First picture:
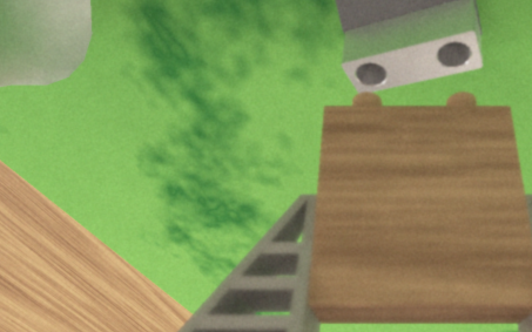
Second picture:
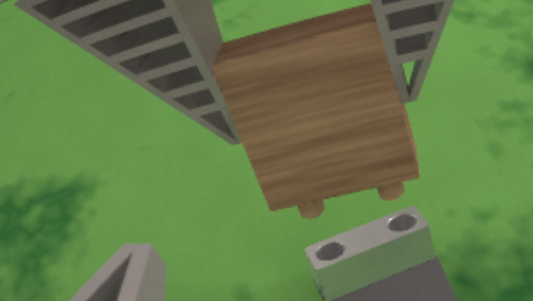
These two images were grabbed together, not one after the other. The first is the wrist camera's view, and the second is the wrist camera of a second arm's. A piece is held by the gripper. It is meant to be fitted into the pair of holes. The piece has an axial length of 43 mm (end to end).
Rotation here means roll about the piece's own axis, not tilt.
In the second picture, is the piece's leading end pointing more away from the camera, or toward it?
Away
